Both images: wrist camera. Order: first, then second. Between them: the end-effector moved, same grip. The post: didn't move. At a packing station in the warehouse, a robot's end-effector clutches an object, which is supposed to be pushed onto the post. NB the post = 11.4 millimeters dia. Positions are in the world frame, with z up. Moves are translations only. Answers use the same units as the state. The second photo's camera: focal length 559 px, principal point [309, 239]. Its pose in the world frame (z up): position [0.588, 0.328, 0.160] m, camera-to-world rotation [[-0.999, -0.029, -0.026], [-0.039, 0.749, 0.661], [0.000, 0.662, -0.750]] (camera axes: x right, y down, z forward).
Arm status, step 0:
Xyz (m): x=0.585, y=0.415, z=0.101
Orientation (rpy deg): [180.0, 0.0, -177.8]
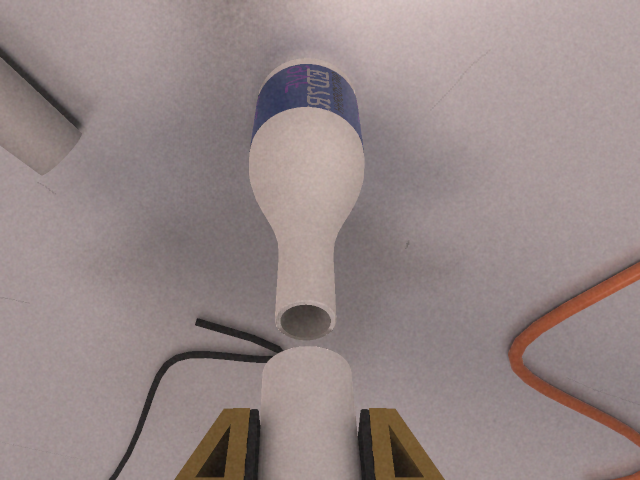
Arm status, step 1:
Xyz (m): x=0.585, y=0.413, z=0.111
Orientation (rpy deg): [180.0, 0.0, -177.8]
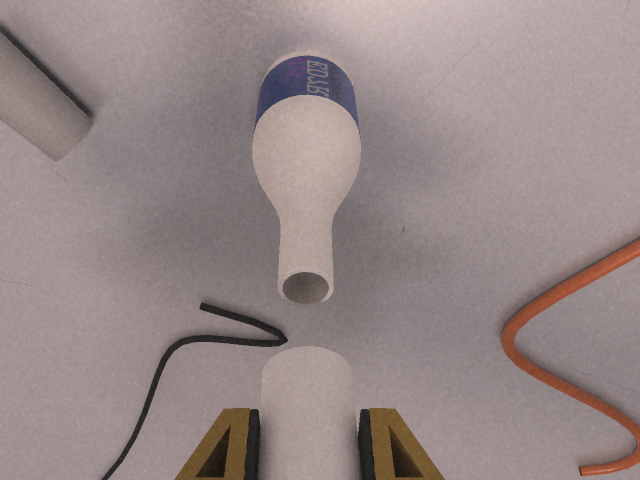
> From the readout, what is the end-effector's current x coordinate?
0.585
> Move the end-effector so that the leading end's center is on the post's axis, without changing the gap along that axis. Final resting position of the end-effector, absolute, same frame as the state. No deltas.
x=0.585, y=0.409, z=0.111
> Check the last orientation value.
[180.0, 0.0, -177.8]
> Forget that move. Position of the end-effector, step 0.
x=0.585, y=0.415, z=0.101
